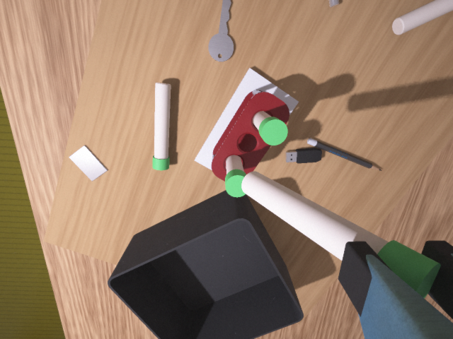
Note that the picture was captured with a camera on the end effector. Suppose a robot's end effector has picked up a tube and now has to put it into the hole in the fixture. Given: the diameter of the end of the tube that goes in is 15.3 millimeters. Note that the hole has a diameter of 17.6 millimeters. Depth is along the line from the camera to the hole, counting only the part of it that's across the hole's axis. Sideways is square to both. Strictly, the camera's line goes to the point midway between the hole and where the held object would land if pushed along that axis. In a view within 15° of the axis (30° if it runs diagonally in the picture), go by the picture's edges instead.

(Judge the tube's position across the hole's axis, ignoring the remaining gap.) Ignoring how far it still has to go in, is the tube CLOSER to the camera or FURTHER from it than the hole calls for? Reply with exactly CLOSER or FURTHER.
FURTHER
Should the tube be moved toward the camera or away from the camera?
toward the camera
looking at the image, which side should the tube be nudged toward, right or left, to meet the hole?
right
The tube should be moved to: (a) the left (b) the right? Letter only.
b
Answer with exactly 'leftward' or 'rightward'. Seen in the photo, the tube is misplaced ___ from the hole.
leftward
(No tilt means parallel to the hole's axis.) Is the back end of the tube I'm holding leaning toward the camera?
No.
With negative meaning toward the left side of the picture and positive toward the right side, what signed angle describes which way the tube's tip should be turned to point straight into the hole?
+27°
